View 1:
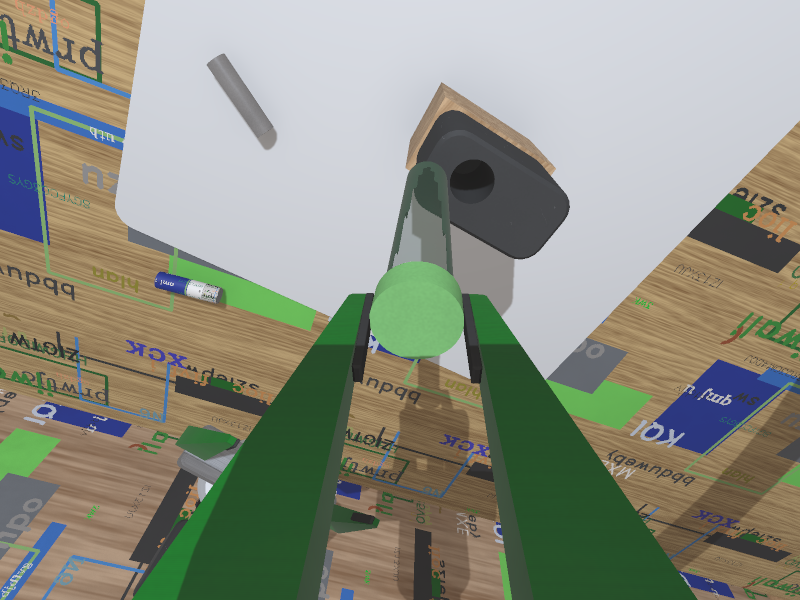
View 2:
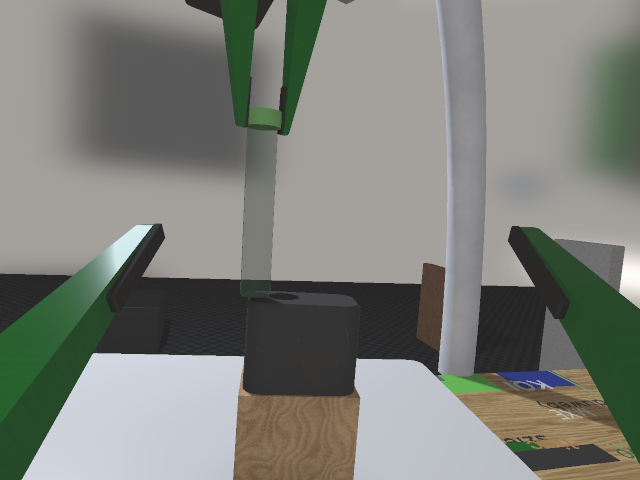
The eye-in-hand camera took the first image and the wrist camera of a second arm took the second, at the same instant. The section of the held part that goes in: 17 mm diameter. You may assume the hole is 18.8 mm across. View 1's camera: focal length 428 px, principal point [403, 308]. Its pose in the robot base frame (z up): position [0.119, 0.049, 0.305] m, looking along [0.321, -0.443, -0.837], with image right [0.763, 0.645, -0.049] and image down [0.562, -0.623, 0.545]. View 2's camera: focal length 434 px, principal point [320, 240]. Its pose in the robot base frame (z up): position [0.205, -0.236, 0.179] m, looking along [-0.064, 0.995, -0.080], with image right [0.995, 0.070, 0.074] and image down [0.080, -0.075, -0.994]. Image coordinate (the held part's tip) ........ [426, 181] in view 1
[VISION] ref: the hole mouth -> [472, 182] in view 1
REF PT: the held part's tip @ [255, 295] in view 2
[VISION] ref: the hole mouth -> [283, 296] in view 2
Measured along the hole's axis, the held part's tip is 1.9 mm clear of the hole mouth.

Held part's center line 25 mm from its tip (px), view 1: [425, 201]
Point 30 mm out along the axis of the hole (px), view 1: [479, 206]
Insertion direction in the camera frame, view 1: [0.05, -0.54, 0.84]
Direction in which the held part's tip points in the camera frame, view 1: [0.07, -0.54, 0.84]
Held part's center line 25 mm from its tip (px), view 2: [257, 252]
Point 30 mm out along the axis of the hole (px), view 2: [287, 247]
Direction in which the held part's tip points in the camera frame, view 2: [-0.06, 0.99, 0.09]
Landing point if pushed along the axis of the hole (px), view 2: [254, 298]
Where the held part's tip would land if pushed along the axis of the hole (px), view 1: [426, 180]

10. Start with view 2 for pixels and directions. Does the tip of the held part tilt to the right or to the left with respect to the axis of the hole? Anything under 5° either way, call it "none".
none

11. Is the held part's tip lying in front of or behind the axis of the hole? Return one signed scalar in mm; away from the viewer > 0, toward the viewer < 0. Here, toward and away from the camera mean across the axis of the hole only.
-9.2

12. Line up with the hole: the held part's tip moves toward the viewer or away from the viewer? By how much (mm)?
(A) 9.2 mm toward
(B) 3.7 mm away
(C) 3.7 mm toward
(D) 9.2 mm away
D

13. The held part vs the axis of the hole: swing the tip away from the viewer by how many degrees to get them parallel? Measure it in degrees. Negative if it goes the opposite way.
0

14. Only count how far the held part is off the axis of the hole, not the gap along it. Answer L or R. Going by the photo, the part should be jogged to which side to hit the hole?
R
